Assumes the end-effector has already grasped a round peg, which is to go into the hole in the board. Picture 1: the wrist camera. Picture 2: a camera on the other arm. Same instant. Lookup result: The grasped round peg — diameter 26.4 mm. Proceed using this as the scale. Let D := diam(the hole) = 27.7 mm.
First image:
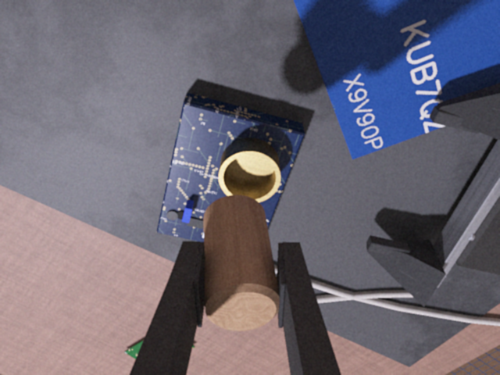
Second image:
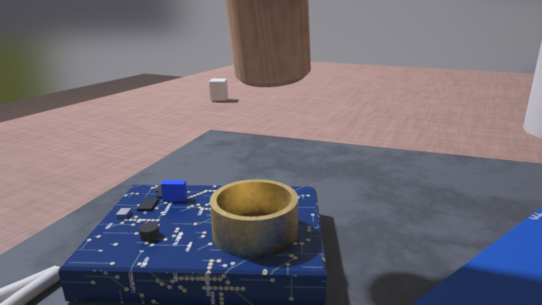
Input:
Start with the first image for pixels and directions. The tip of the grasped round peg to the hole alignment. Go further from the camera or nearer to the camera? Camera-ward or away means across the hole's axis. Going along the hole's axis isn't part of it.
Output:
further

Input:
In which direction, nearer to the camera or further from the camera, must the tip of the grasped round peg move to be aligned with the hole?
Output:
further

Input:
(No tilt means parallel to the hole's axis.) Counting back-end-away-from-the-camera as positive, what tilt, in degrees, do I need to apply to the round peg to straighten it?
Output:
-5 degrees

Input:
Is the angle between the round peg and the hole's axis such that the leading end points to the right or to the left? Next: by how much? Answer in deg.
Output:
left, 6 deg

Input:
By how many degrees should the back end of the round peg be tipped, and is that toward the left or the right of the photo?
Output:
6°, toward the left.

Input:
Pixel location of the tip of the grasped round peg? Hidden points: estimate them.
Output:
(234, 215)

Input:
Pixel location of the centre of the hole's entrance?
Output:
(249, 178)

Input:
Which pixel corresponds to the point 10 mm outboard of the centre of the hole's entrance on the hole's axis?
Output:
(249, 189)

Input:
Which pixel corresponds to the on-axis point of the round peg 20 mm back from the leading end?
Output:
(237, 249)

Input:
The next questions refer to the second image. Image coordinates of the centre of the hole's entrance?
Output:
(254, 197)

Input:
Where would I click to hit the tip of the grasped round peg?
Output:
(273, 76)

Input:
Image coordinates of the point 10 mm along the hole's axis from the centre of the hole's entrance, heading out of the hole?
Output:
(253, 172)

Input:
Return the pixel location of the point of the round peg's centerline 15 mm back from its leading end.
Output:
(269, 32)

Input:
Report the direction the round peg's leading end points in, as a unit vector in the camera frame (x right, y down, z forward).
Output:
[0.08, 0.88, 0.47]

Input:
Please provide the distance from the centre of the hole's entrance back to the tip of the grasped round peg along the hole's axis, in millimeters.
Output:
42.9 mm

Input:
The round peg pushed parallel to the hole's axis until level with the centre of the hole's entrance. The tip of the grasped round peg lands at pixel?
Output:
(274, 188)

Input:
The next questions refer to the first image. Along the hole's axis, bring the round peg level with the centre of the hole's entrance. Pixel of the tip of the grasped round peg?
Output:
(237, 163)
